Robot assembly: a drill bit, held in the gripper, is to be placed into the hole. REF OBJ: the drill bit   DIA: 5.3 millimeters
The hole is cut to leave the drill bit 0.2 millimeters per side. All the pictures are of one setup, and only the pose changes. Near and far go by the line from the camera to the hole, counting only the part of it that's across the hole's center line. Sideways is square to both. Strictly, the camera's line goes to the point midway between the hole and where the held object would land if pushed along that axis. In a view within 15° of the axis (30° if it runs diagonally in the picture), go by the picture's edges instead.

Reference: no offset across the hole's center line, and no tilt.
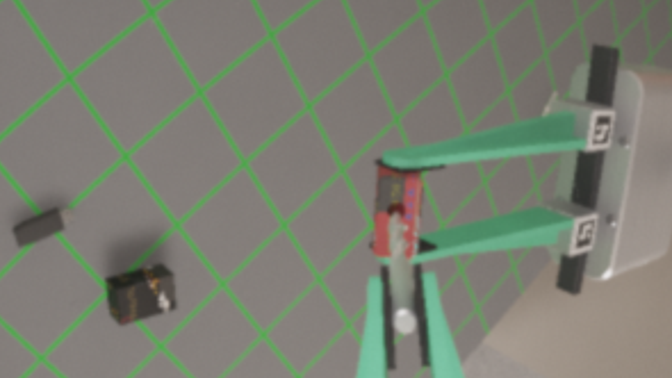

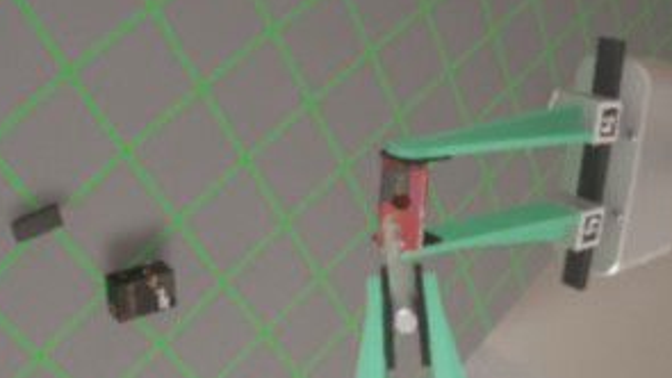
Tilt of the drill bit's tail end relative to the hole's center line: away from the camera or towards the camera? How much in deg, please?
0°
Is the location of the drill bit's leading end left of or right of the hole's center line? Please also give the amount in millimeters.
left, 3.5 mm

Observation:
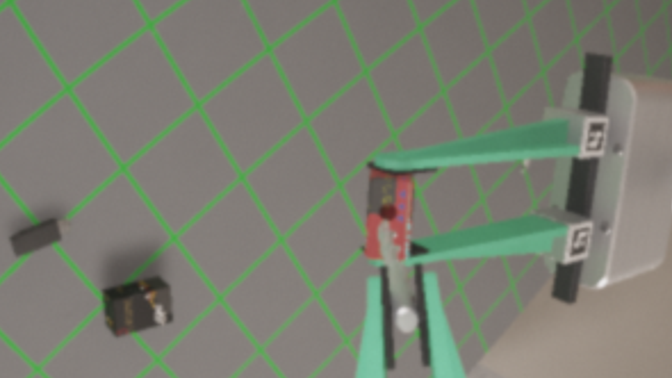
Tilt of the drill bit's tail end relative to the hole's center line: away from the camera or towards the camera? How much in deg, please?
0°
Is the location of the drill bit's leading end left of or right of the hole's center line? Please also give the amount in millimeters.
left, 0.9 mm

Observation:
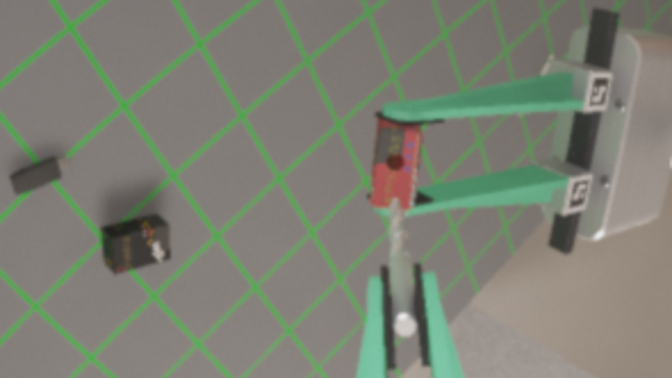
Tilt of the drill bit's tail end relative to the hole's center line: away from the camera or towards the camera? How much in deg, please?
away, 2°
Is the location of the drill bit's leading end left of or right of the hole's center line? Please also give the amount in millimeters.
left, 0.6 mm

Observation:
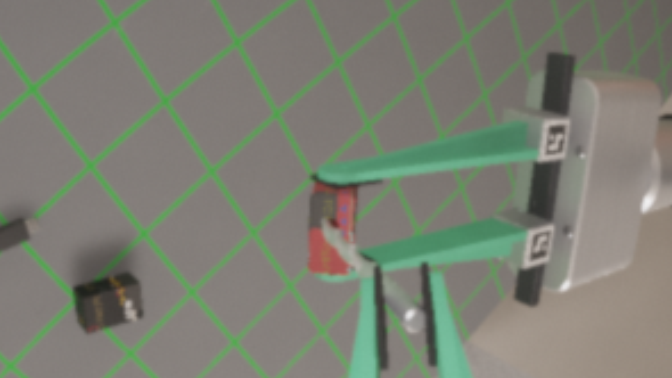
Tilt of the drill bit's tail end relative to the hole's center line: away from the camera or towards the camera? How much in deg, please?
towards, 5°
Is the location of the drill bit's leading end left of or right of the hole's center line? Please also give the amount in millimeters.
left, 1.1 mm

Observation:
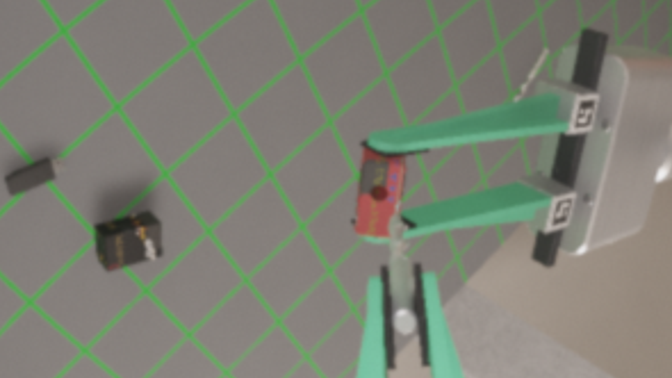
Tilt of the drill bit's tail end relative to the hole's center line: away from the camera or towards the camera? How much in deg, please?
towards, 6°
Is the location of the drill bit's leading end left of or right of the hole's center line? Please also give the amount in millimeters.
right, 5.2 mm

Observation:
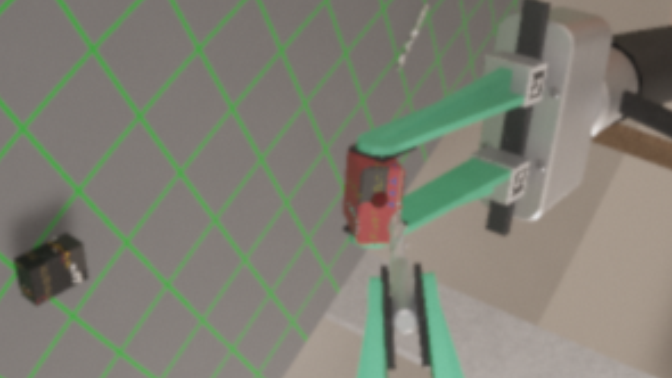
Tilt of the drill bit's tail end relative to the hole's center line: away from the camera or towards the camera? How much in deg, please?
towards, 15°
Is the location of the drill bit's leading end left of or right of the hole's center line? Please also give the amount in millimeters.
right, 1.3 mm

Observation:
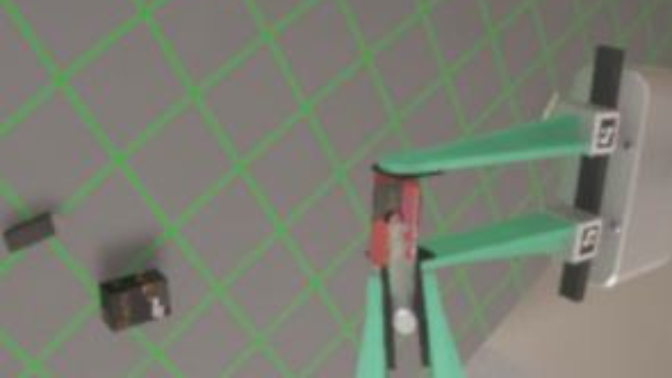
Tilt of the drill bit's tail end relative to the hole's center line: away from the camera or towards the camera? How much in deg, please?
0°
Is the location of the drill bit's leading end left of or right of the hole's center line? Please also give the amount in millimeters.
right, 1.0 mm
